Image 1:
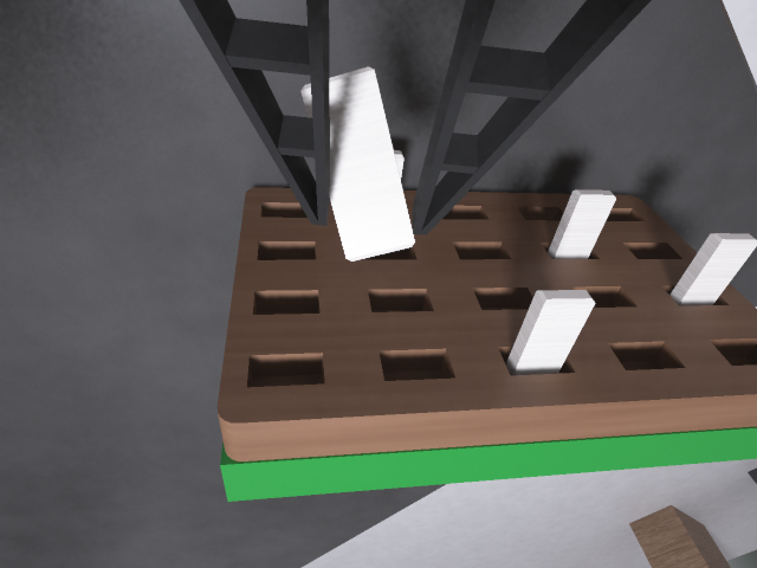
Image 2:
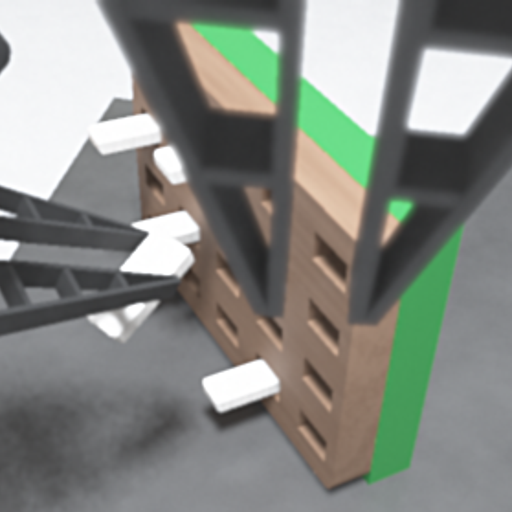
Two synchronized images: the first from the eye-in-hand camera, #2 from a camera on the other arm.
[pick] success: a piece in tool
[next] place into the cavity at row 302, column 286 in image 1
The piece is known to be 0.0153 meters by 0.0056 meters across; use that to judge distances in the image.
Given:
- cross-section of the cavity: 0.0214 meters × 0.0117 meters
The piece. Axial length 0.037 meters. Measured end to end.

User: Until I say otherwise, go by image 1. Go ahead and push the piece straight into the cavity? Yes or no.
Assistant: No. Tilt the piece's tail end 18° to the right and 29° toward the viewer, pivoting on its tip. Roll it 9° anticlockwise, as seen from its tail end. Shift the piece 2.47 cm to the left and 3.41 cm away from the viewer. Then guide it straight in.
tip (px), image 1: [382, 252]
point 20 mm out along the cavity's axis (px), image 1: [285, 253]
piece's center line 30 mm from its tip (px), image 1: [347, 114]
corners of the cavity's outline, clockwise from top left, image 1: [254, 290], [318, 290], [320, 313], [252, 314]
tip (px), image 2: [176, 243]
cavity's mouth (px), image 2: [323, 326]
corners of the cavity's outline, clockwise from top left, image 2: [309, 297], [339, 331], [337, 356], [307, 321]
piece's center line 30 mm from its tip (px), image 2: [117, 312]
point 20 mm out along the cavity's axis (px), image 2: [275, 342]
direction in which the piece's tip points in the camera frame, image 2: [0.62, -0.78, 0.14]
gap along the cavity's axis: 4.69 cm
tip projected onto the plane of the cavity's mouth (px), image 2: [299, 210]
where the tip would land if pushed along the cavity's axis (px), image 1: [364, 385]
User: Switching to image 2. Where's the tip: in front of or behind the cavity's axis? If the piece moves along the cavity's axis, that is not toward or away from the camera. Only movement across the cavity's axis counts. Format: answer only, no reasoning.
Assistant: in front
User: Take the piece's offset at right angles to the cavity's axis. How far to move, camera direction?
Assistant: 7.4 mm away from the camera.
